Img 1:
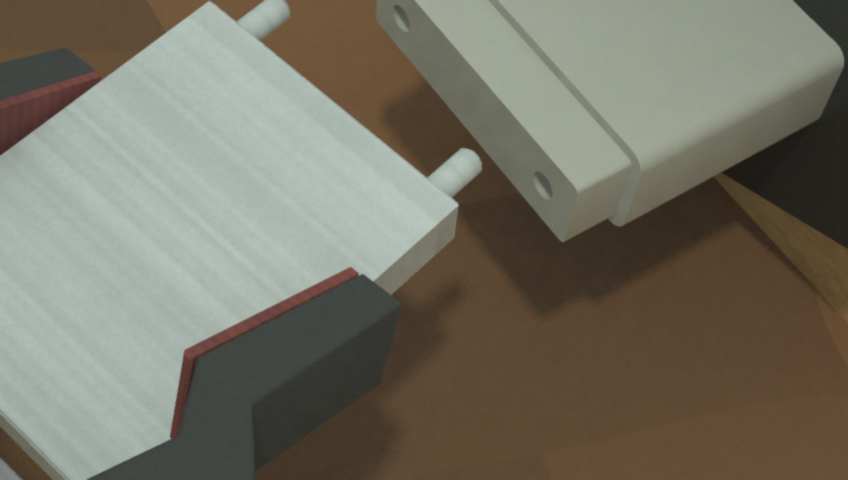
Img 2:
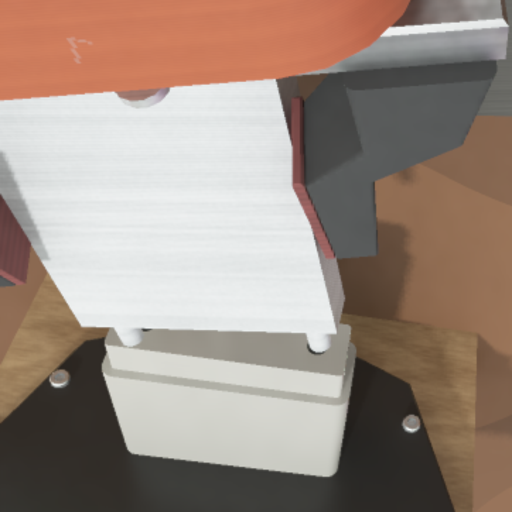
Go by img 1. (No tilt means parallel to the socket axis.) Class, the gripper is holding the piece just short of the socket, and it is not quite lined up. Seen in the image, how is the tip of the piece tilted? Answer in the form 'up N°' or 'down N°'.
up 13°

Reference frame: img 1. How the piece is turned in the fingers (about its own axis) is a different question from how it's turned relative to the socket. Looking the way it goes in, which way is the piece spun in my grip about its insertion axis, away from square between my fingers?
Clockwise

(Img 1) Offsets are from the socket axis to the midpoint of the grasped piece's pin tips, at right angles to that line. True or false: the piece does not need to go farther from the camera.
False

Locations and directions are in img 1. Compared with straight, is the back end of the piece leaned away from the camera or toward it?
Toward the camera

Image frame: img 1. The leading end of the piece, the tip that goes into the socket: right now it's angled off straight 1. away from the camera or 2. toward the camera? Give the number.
1

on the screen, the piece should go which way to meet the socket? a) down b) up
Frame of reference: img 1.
a

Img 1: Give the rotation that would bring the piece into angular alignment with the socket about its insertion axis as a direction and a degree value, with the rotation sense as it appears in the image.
anticlockwise 2 deg

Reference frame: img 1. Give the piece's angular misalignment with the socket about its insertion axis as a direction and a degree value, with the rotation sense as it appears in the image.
clockwise 2 deg
